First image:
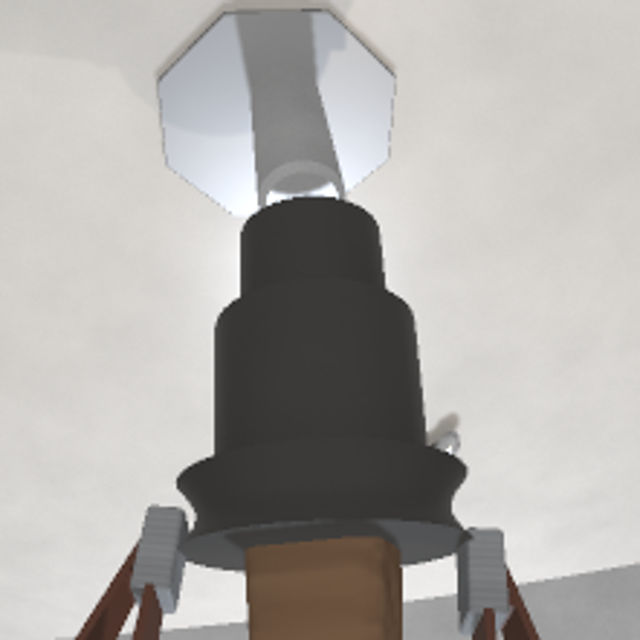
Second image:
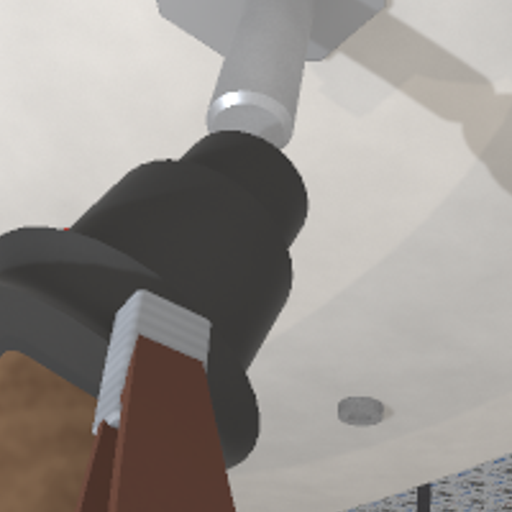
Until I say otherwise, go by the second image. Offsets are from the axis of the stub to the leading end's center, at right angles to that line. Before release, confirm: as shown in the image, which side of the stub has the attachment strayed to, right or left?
Right

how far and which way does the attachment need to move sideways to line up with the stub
2.1 mm left

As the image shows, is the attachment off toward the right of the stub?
Yes

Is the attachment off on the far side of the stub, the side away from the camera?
Yes

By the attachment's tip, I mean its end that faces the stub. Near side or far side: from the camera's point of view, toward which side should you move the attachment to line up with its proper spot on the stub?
Near side

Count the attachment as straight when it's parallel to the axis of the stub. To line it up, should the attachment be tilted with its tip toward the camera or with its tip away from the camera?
Tilt it 11° with its tip toward the camera.

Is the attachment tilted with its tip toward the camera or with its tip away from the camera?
It's tilted 11° with its tip away from the camera.

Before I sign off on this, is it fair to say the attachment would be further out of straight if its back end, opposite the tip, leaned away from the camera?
No

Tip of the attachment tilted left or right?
Right

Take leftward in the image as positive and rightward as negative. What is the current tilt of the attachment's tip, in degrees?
-18°
